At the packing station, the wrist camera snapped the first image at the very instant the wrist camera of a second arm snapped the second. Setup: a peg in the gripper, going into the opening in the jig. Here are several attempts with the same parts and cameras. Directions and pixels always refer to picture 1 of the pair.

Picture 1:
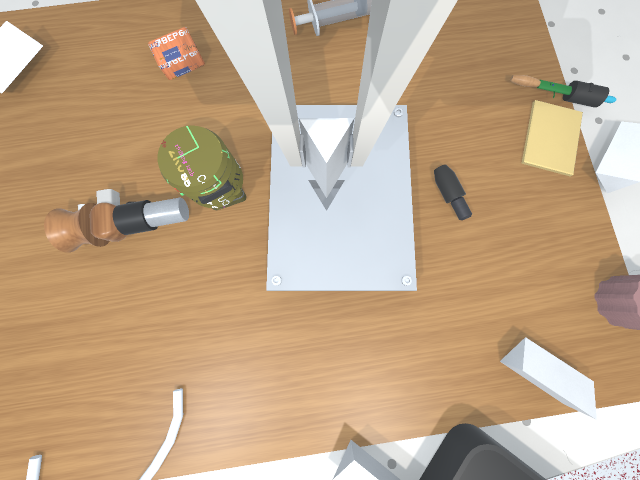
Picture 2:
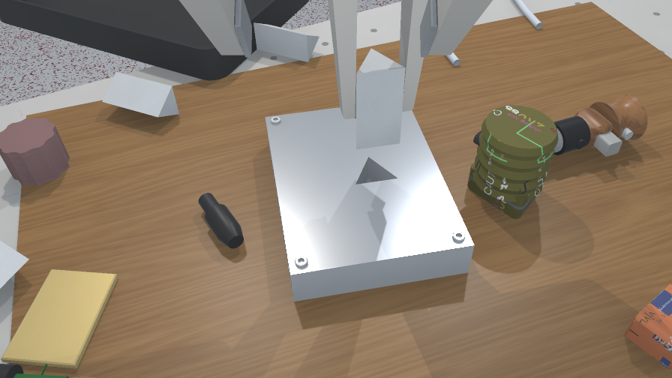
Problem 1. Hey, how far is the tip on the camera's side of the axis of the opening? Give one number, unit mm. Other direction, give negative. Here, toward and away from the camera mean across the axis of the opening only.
0.0
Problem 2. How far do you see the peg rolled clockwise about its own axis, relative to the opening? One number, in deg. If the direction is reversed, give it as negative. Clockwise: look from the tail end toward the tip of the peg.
0
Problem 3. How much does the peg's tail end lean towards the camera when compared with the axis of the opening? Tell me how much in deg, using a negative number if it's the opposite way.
0
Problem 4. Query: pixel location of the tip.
(326, 175)
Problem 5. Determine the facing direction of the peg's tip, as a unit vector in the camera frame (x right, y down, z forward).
[0.00, 0.18, 0.98]
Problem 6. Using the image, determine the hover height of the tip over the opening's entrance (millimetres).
22.6 mm

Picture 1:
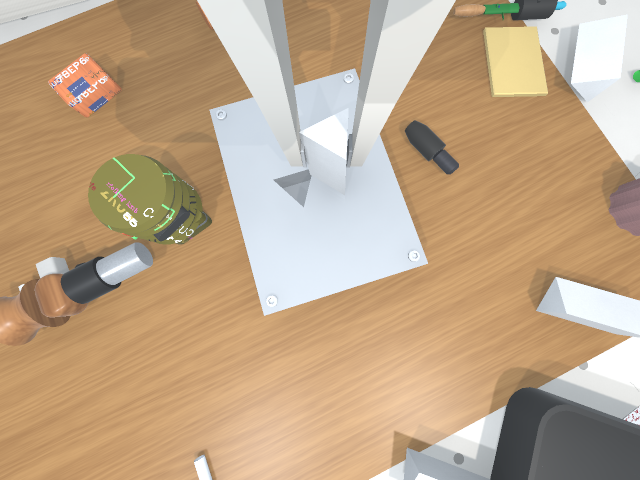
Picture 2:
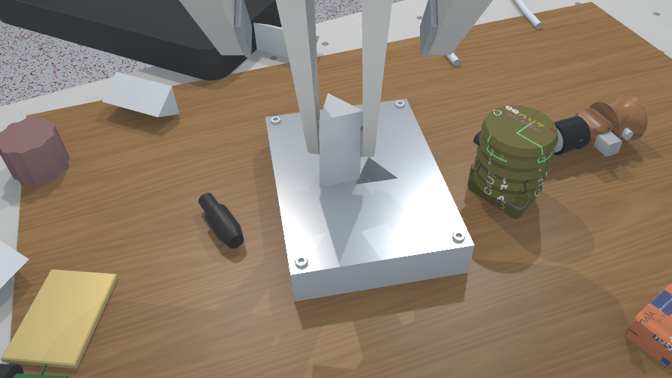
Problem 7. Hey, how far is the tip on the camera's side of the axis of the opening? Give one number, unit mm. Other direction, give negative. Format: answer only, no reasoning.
-2.2
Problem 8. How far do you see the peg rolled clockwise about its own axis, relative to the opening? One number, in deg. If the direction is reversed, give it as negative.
-10
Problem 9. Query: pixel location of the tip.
(333, 175)
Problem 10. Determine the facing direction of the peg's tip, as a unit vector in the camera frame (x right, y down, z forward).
[0.05, 0.18, 0.98]
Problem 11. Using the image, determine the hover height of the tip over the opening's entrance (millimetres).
1.0 mm
